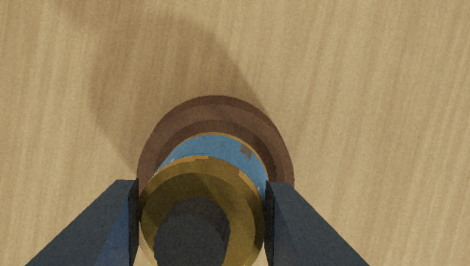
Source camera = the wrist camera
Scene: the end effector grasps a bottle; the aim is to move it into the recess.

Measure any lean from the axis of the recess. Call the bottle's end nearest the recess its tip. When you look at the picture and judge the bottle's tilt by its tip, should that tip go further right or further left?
The tip should go further left.
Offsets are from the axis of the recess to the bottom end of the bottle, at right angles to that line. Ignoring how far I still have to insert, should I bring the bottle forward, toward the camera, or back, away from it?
I should bring it back.
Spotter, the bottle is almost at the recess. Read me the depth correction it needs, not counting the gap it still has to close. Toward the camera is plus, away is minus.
-5 mm
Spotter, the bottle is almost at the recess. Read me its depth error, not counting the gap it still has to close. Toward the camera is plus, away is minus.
+5 mm
